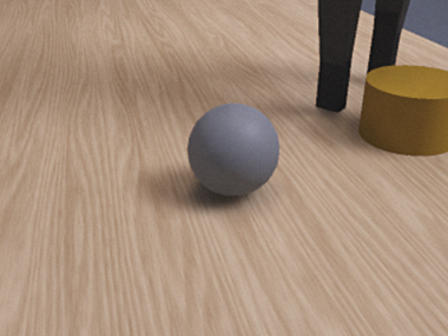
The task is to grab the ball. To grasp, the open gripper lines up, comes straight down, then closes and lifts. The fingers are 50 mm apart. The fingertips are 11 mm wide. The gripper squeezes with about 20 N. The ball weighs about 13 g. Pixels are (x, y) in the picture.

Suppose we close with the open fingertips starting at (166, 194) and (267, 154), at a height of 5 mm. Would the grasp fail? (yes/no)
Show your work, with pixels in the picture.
Way in: clear.
The fingers overlap it by 30 mm from their tips.
Width at the pads: 34 mm
Once gripped, the pads press on it about 10° from head-on.
Weight: about 13 g
Center of mass: (233, 150), 6 mm horizontally from the middle of where it's gripped
The pads can hold that.
Answer: no
